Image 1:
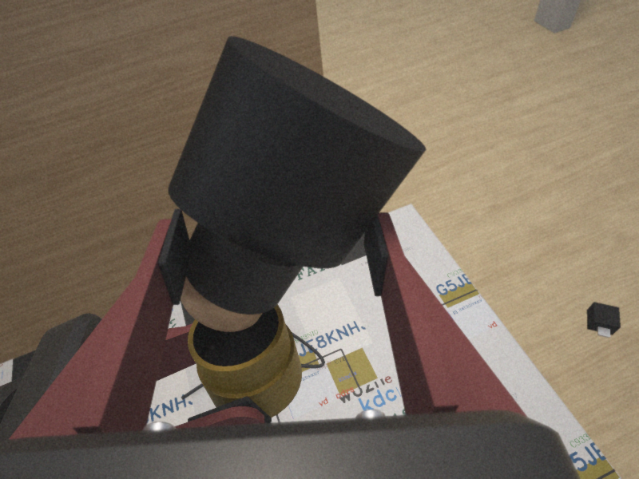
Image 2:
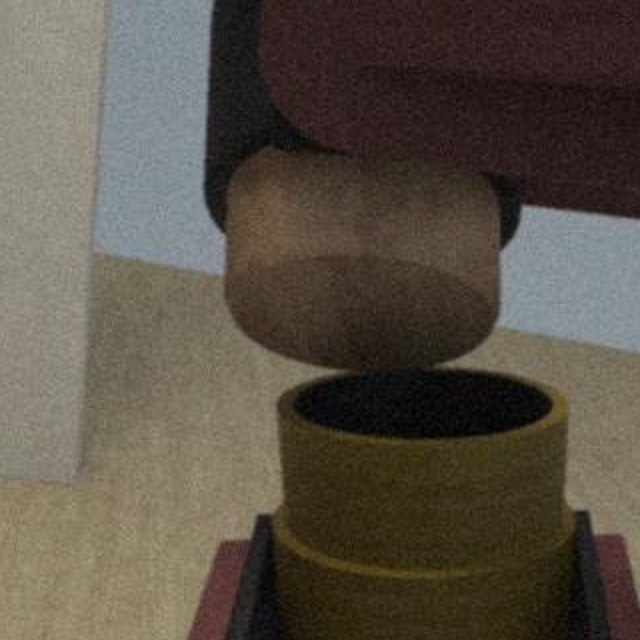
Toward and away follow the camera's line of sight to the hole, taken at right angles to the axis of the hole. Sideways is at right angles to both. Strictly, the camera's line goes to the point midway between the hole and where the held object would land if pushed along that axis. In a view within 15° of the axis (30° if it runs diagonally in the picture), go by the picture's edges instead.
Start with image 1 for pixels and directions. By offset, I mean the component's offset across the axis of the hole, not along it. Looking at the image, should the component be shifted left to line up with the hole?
No
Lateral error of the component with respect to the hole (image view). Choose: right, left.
Left
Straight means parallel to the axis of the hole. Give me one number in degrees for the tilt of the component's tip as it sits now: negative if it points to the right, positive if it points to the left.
+35°
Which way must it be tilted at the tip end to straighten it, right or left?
right
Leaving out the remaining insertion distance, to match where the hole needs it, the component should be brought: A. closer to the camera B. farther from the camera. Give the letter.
A
